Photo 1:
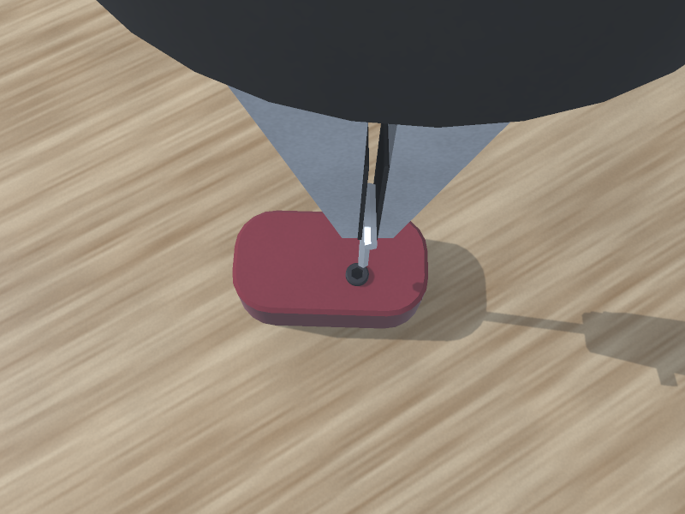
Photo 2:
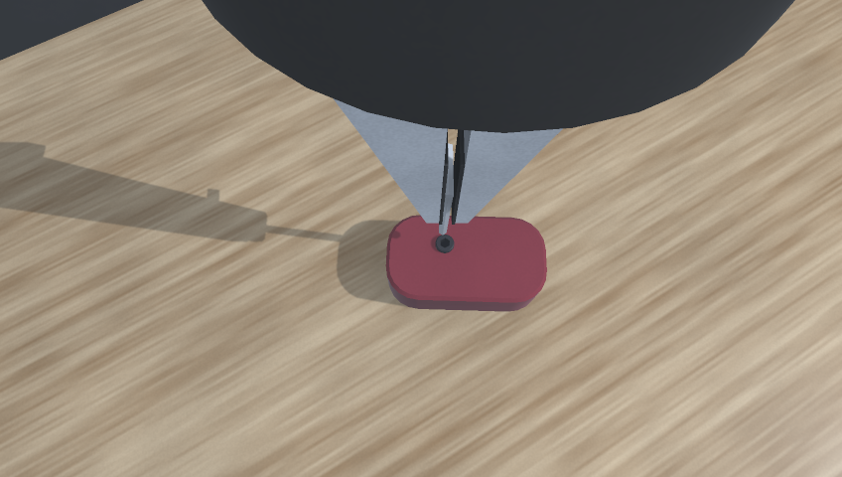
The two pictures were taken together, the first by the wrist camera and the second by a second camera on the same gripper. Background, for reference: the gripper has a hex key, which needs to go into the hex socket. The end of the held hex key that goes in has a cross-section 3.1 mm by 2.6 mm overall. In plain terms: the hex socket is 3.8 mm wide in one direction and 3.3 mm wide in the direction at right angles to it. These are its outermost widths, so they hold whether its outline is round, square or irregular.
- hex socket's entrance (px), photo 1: (357, 273)
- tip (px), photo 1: (363, 263)
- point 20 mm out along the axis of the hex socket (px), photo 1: (359, 248)
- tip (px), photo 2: (442, 231)
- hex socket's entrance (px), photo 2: (444, 242)
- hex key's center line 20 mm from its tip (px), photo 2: (445, 212)
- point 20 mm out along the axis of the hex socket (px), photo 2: (447, 222)
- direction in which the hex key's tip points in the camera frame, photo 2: [0.00, 0.27, 0.96]
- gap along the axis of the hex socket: 10.4 mm
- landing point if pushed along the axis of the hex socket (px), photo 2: (441, 241)
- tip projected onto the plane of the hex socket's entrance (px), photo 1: (361, 275)

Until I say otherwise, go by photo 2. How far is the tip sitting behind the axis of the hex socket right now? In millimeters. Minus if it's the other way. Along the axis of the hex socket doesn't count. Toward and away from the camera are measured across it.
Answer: 0.4

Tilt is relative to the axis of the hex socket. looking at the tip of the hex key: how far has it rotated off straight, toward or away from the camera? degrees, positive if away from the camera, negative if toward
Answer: +4°

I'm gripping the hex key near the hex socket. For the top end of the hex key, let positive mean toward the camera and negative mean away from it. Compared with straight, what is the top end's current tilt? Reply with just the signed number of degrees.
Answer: 4
